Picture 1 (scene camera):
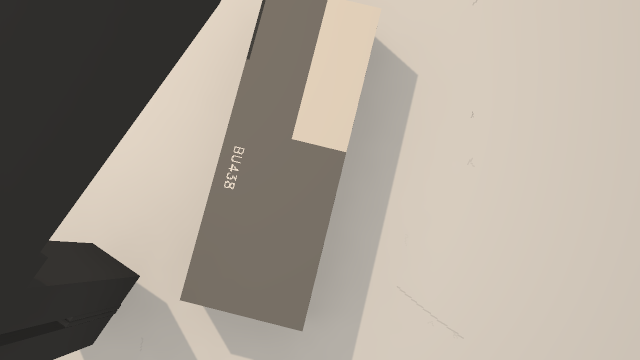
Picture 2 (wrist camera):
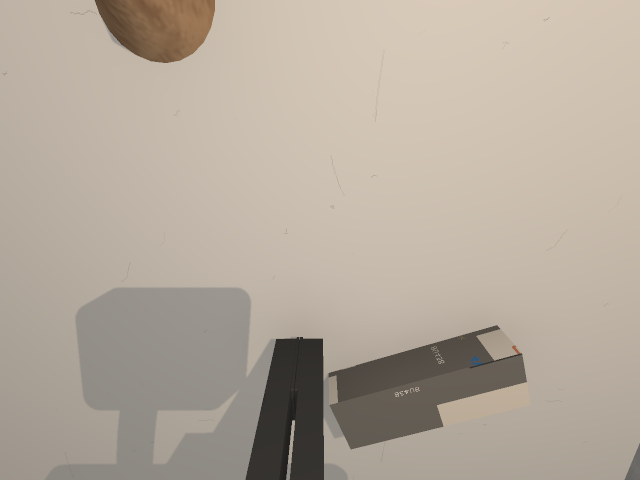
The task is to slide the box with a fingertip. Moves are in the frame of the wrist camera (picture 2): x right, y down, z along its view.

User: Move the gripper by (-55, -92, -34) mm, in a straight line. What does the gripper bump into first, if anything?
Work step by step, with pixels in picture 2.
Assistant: Path of the gripper's tip: (300, 350) to (172, 171)
Height above the table: 10 mm to 10 mm
Nothing is in the way.
Answer: Nothing

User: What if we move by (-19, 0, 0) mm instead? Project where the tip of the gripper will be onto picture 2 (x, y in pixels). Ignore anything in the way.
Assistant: (265, 350)

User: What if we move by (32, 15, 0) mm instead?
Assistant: (357, 377)

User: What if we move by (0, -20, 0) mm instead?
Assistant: (300, 315)
